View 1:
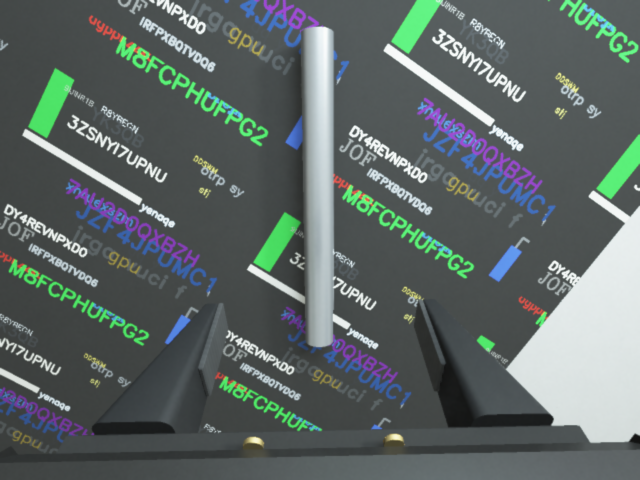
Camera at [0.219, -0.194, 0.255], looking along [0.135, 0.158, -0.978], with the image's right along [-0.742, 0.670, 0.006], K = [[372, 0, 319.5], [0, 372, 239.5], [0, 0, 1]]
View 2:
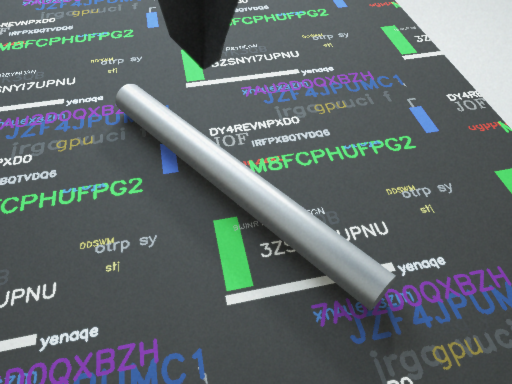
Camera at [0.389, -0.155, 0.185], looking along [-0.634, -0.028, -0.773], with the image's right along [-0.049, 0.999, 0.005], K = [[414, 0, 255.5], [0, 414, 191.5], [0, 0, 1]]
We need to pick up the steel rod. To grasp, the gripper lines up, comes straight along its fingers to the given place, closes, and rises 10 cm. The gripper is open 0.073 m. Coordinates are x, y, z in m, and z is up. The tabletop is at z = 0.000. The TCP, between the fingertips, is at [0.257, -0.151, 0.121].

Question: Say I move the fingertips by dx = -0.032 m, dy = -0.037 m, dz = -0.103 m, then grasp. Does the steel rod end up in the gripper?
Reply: No
